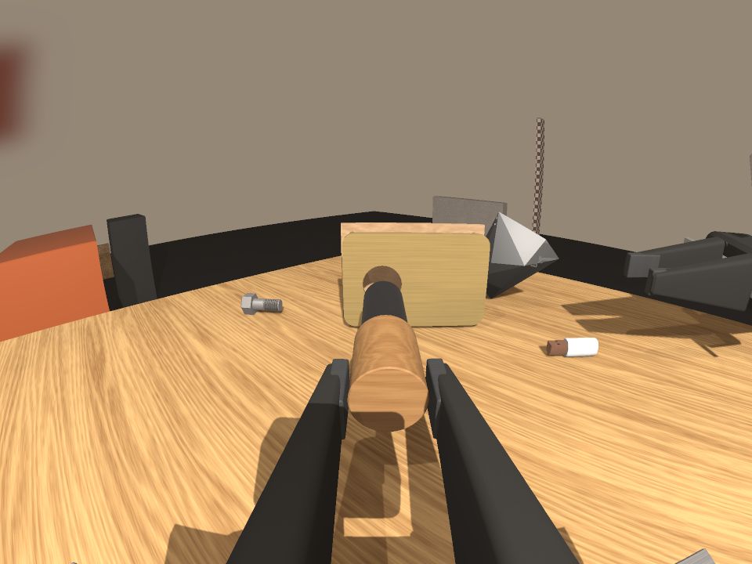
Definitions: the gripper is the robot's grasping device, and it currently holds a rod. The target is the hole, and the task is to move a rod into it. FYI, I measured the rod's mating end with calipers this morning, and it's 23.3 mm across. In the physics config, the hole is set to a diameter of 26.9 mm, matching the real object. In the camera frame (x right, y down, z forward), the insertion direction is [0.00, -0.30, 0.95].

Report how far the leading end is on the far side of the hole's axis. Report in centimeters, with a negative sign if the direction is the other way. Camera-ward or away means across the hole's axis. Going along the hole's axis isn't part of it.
-0.1
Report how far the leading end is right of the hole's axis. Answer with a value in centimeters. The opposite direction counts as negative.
0.0
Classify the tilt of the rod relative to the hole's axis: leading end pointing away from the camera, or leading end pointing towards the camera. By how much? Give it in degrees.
0°
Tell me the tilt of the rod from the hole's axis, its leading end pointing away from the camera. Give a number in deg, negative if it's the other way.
0
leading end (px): (383, 299)
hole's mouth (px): (382, 284)
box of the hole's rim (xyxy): [362, 265, 401, 302]
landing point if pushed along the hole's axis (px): (382, 282)
